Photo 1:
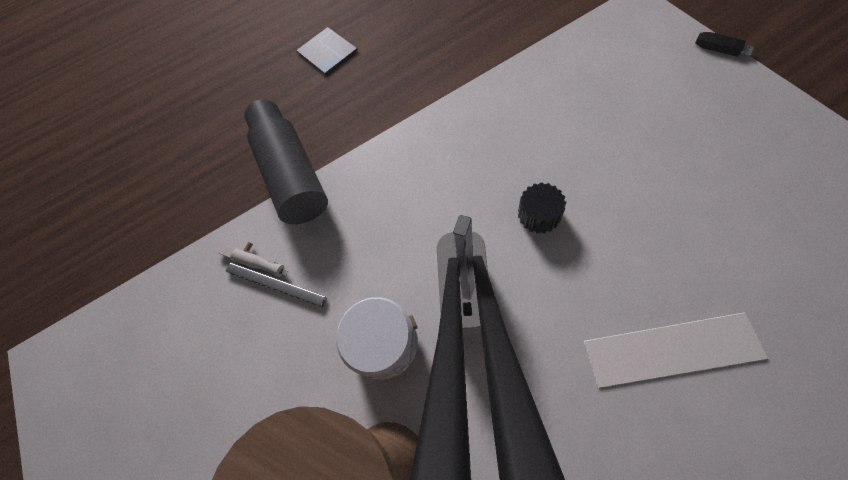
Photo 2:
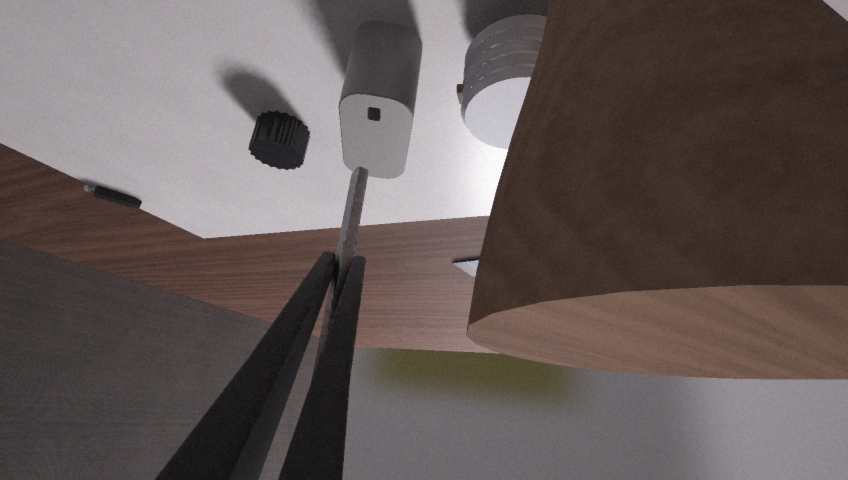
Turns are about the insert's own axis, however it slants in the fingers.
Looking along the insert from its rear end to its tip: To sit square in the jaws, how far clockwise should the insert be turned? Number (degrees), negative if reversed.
-23

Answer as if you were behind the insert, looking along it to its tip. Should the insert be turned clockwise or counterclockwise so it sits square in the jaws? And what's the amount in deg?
Counterclockwise, 23°

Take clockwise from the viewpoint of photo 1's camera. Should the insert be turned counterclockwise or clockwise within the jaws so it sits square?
Counterclockwise
